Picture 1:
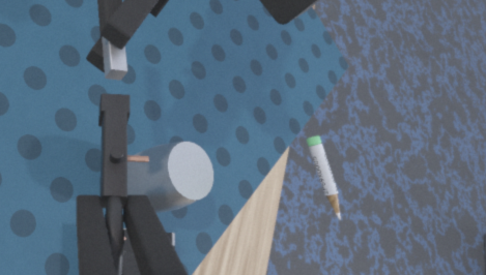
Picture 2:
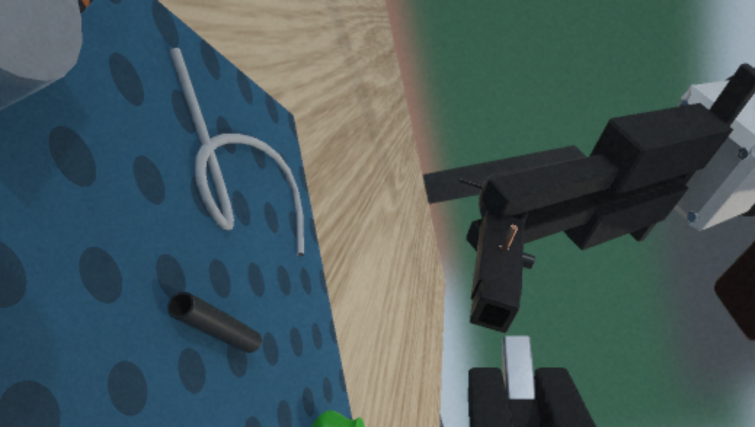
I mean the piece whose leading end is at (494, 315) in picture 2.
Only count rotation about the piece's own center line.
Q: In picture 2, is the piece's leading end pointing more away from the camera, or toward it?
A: Toward

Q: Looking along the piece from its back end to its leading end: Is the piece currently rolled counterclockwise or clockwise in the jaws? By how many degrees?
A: 0°
